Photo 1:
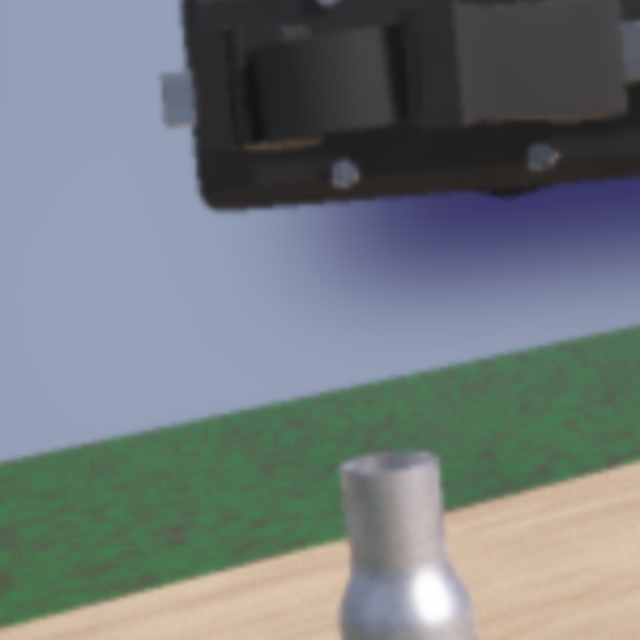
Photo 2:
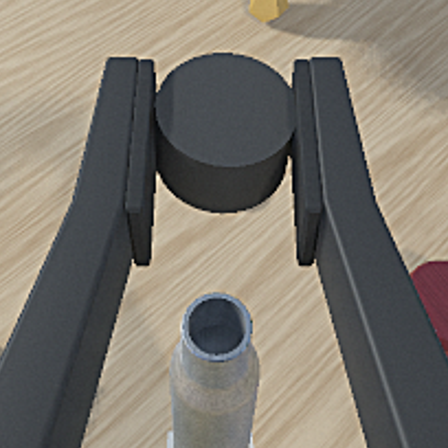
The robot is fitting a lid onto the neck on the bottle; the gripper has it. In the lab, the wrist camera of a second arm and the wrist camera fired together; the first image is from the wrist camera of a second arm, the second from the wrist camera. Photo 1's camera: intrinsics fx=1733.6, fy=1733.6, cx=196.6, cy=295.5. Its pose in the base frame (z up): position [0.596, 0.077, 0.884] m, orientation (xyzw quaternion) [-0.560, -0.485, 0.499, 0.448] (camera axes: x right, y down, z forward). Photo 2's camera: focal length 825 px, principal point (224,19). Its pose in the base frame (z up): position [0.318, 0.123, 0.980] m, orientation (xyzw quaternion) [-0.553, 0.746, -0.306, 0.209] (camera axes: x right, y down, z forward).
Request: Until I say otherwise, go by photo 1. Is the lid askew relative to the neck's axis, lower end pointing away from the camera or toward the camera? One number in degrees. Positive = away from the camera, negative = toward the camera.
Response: 0

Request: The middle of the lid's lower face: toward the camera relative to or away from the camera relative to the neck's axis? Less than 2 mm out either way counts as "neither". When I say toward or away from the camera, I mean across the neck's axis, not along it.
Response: Toward

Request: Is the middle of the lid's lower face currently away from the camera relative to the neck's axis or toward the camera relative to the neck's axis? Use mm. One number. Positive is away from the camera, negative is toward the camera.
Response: -6.5
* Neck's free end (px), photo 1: (387,461)
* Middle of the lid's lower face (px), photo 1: (342,132)
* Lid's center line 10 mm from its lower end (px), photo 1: (329,51)
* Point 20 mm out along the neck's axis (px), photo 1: (370,309)
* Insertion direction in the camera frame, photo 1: [0.12, 0.99, 0.10]
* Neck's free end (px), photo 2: (216,325)
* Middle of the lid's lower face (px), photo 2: (221,155)
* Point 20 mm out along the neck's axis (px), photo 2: (219,273)
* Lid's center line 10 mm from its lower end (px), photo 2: (225,113)
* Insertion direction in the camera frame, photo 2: [-0.03, 0.69, 0.73]
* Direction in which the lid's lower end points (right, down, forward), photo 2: [-0.07, 0.69, 0.72]
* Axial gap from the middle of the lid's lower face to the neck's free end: 43.0 mm
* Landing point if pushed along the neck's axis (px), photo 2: (215,290)
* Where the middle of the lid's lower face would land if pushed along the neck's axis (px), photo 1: (381,473)
